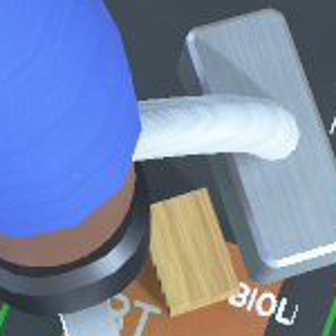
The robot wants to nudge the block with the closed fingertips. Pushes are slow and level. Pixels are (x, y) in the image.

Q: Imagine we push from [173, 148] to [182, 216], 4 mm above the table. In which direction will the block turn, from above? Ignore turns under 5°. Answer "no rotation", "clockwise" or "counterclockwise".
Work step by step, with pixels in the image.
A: In the image, it goes mostly down.
The center of mass is at [188, 252].
The push's line passes through the center of mass.
Pushing down, through the center of mass, slides it with almost no turn.
Answer: no rotation
